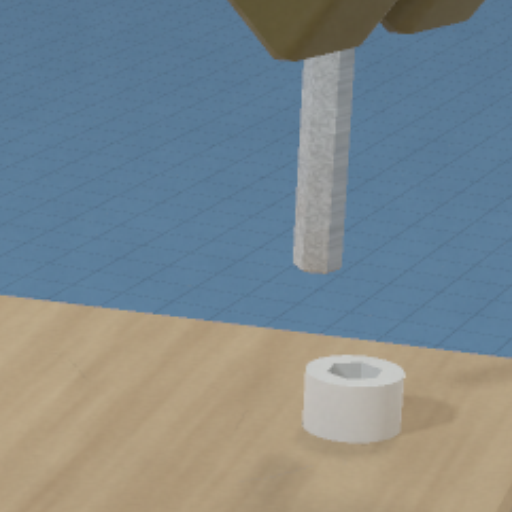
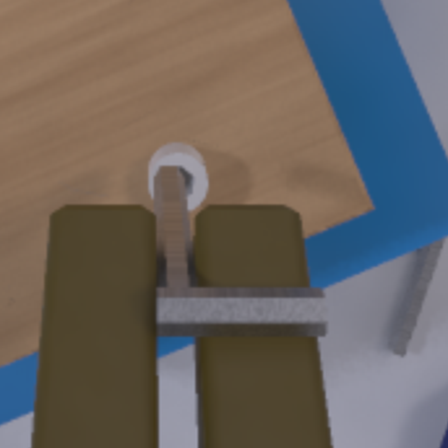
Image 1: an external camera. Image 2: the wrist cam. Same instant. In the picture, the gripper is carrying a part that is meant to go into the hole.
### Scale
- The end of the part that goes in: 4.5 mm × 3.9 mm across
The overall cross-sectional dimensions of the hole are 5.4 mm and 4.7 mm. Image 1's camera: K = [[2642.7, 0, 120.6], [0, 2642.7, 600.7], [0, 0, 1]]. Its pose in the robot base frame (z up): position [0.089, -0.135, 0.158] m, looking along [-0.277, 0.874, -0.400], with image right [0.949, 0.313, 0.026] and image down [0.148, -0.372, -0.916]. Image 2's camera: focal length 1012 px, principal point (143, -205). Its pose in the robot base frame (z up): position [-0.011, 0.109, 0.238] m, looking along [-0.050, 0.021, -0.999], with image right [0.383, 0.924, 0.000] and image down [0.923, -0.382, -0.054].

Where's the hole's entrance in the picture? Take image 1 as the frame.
(354, 370)
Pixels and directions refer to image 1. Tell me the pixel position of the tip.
(317, 267)
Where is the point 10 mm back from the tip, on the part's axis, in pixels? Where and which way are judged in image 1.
(323, 160)
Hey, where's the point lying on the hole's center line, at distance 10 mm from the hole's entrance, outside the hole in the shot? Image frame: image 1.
(361, 266)
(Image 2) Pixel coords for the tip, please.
(168, 178)
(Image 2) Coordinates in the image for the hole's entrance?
(178, 183)
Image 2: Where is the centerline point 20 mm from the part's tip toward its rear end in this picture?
(172, 230)
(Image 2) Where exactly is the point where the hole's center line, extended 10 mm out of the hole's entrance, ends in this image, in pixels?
(180, 206)
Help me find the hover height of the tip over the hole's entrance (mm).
9.5
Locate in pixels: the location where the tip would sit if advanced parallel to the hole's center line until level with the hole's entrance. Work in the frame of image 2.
(167, 158)
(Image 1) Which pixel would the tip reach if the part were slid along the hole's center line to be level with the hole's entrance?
(311, 365)
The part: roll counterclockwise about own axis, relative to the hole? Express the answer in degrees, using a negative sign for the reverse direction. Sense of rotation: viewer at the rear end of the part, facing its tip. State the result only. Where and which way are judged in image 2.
-22.5
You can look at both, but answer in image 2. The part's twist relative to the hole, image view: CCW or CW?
CW
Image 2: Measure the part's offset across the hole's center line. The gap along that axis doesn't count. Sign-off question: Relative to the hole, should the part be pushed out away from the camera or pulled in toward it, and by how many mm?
Out away from the camera, 3.9 mm
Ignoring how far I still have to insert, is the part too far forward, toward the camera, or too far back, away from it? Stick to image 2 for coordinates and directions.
It's too far forward.
